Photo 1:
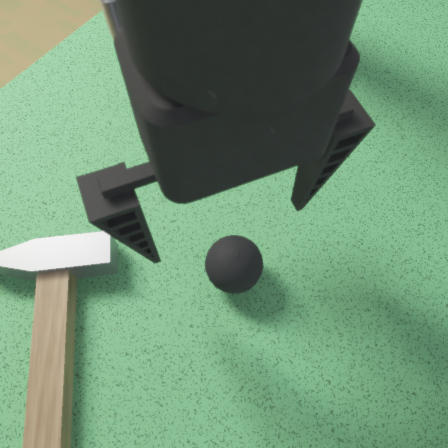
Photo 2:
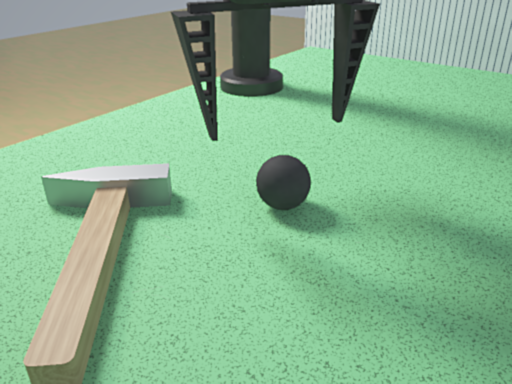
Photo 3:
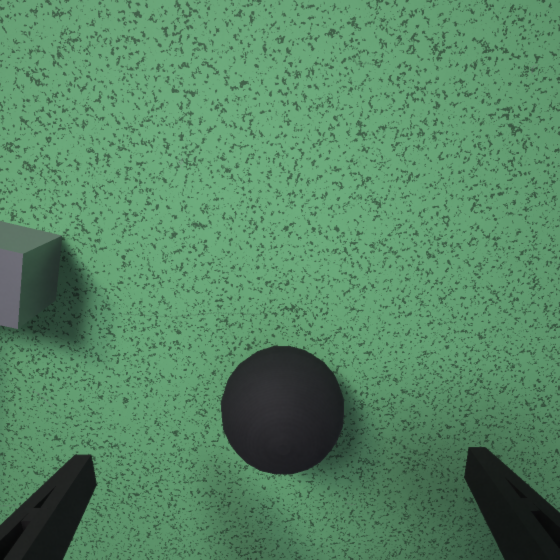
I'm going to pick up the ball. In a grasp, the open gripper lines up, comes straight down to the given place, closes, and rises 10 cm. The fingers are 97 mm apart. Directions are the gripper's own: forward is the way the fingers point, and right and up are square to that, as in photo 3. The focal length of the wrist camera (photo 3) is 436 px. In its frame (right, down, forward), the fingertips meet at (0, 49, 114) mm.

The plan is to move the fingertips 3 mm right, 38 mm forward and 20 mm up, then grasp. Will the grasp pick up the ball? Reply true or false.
false

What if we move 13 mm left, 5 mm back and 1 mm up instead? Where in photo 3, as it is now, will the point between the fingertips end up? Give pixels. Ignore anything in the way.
(230, 479)

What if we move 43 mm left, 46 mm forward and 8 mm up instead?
(157, 356)

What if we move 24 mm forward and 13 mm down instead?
(280, 446)

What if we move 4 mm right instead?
(296, 465)

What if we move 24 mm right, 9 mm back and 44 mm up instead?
(394, 322)

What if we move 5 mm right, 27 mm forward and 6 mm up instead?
(294, 388)
